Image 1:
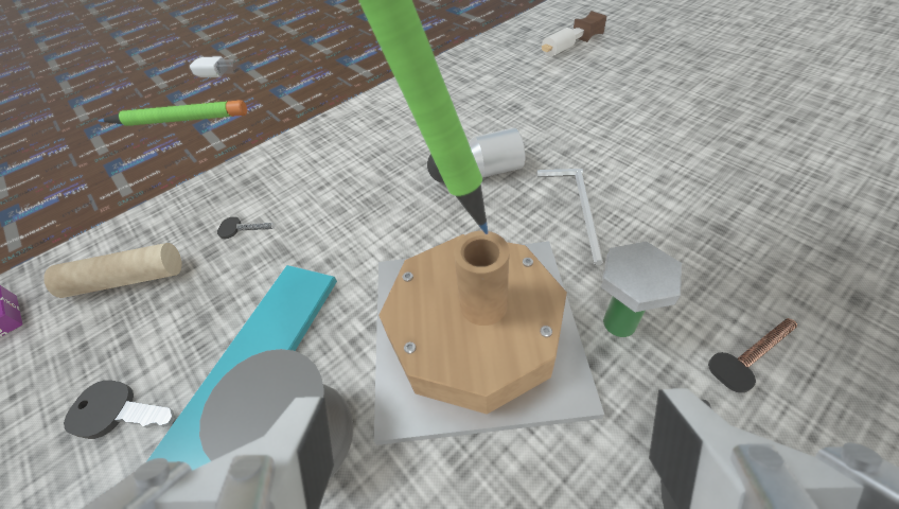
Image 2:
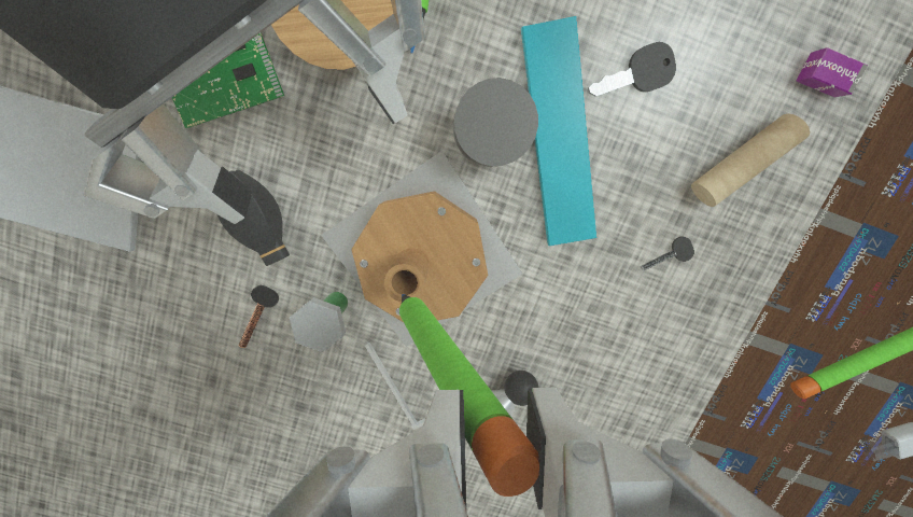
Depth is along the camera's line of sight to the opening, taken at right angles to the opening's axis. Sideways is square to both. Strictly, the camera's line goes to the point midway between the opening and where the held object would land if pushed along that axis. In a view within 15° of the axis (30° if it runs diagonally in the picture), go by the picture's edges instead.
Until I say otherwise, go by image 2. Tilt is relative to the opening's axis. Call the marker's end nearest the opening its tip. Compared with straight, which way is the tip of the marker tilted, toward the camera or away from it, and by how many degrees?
Away from the camera, 9°

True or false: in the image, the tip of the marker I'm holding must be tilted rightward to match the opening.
True

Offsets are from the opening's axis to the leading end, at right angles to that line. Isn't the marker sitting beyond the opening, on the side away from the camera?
Yes

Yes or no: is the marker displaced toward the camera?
No

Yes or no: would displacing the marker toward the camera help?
Yes
